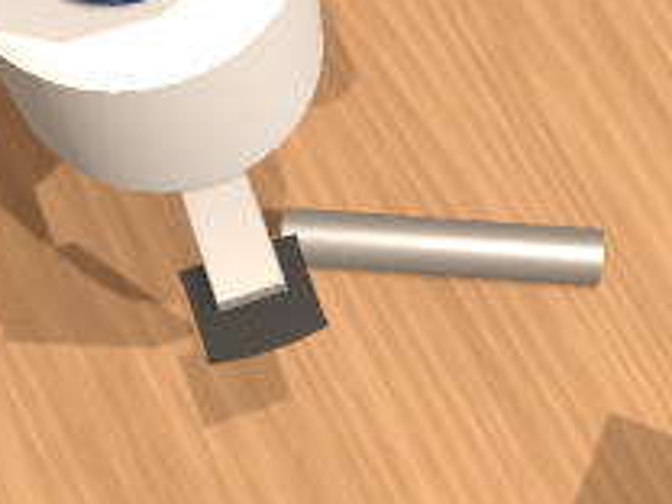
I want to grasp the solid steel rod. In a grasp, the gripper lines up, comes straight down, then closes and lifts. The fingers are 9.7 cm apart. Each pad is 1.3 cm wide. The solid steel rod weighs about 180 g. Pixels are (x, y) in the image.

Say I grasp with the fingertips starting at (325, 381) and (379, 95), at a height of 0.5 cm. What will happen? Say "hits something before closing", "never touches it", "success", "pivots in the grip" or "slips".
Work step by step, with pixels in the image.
Way in: clear.
The fingers overlap it by 1.2 cm from their tips.
Width at the pads: 1.7 cm
Once gripped, the pads press on it head-on.
Weight: about 180 g
Center of mass: (442, 246), 2.9 cm horizontally from the middle of where it's gripped
The pads can hold that.
Answer: success
